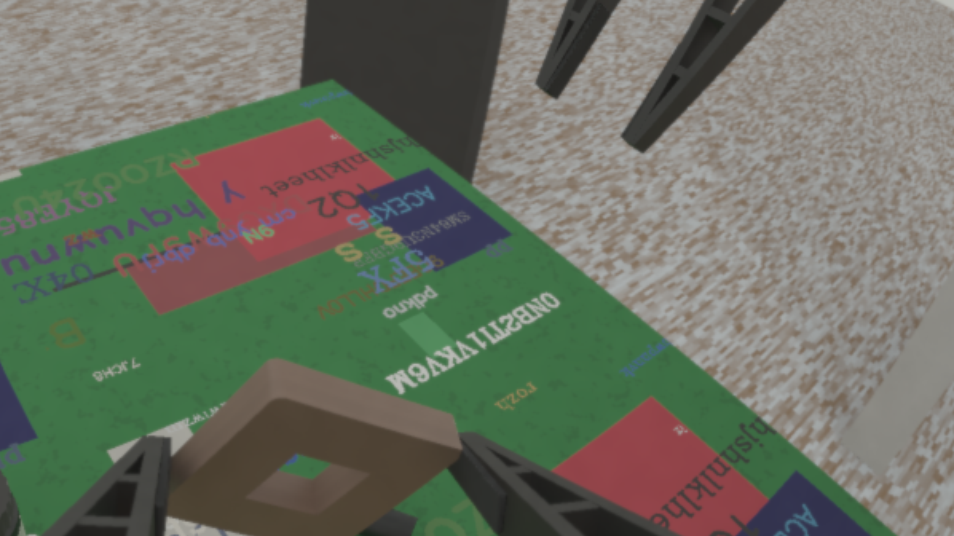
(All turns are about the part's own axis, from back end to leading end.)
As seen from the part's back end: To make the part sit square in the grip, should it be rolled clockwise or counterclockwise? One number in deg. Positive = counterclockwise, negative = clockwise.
29

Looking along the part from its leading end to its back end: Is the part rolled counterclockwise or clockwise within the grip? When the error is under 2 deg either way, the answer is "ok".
Counterclockwise

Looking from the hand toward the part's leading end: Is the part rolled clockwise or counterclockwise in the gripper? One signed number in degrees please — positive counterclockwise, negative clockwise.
-29

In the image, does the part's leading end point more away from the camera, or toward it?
Away
